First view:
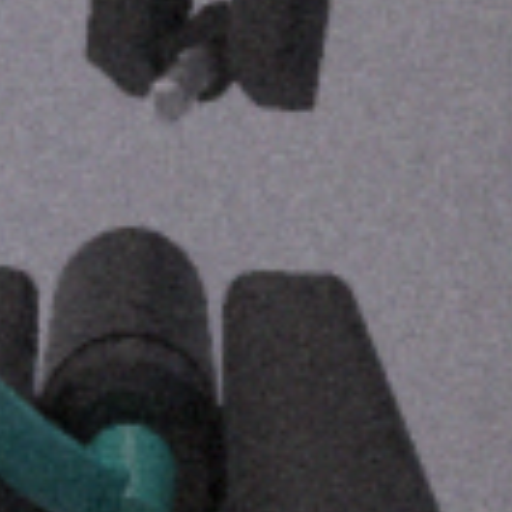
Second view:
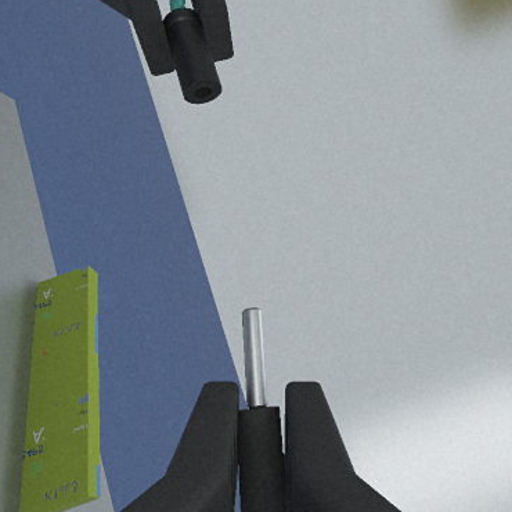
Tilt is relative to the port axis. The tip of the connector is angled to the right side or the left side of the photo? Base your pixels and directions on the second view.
It is angled to the right side.

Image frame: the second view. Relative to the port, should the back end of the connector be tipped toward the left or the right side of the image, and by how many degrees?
Toward the right side, 13 degrees

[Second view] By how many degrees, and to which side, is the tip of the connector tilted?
13° to the right

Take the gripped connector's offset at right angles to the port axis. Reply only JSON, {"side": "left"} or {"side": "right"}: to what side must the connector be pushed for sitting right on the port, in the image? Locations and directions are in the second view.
{"side": "right"}

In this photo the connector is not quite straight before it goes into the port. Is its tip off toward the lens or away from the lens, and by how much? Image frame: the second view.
Away from the lens, 3°

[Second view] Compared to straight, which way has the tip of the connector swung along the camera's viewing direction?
Away from the camera

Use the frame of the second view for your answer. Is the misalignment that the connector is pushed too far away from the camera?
No

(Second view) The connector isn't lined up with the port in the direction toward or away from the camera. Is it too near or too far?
Too near

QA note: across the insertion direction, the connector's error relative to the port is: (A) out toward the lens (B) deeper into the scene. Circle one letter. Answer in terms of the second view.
A
